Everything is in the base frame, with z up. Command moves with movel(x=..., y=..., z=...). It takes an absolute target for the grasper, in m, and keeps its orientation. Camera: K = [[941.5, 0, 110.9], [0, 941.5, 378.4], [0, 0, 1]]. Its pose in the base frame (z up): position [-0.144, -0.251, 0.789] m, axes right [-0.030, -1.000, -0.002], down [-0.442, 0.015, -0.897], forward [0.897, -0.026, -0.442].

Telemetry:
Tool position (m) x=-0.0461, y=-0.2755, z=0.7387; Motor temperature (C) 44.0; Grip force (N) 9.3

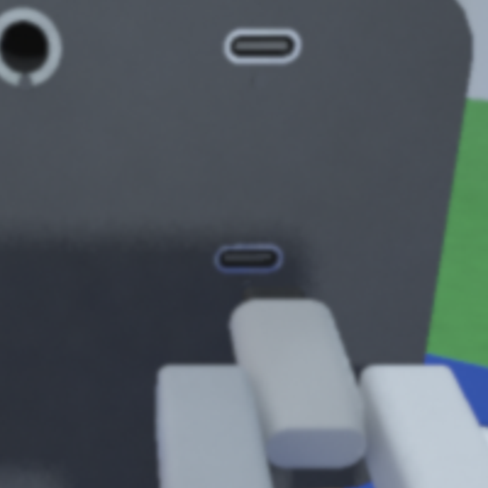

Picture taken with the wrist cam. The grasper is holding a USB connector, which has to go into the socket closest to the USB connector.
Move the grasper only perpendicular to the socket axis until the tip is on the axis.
movel(x=-0.0461, y=-0.2733, z=0.7410)
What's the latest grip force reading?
9.3 N
